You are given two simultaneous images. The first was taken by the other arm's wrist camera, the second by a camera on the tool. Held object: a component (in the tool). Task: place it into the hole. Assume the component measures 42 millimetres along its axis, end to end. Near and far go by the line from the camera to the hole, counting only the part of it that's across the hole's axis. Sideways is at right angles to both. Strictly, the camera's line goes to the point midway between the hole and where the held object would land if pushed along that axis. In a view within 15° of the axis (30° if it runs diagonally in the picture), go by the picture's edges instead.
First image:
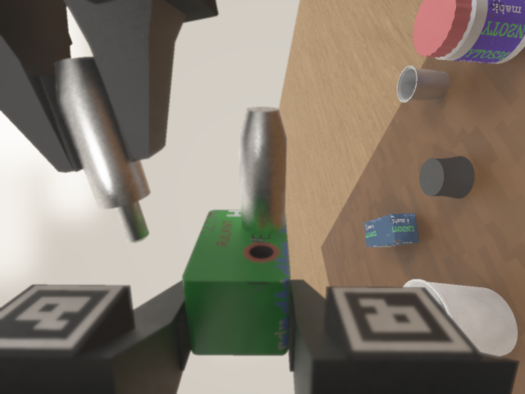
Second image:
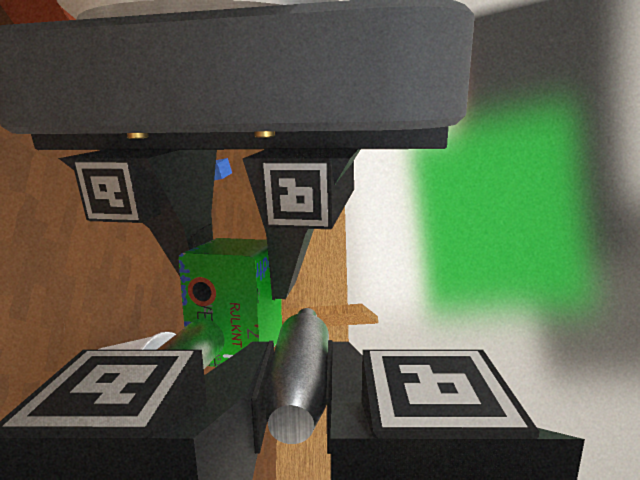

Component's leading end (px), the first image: [139, 239]
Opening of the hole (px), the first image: [261, 252]
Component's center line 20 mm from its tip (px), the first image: [112, 162]
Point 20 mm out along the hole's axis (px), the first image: [260, 172]
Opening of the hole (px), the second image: [201, 291]
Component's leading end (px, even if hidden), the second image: [307, 315]
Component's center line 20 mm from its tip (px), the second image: [301, 355]
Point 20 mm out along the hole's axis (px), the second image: [160, 319]
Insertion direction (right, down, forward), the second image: [0.19, -0.21, 0.96]
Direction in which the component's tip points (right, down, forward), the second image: [0.01, -0.26, 0.97]
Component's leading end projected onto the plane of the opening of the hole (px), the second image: [307, 315]
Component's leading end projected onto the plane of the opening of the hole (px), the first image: [139, 240]
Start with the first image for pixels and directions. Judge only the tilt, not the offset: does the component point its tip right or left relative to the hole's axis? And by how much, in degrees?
9° right
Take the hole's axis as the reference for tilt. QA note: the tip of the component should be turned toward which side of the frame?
Left
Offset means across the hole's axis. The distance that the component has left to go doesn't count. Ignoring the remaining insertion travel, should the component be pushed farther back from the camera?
No.
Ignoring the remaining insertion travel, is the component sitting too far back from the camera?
Yes.
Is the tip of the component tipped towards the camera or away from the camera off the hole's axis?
Towards
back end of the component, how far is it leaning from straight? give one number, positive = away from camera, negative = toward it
+5°
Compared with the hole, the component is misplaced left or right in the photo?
Left
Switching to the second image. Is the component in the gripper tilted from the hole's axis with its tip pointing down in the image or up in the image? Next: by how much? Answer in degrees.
9° up
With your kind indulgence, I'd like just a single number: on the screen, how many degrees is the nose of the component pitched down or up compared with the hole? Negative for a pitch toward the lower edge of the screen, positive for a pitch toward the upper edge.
+9°
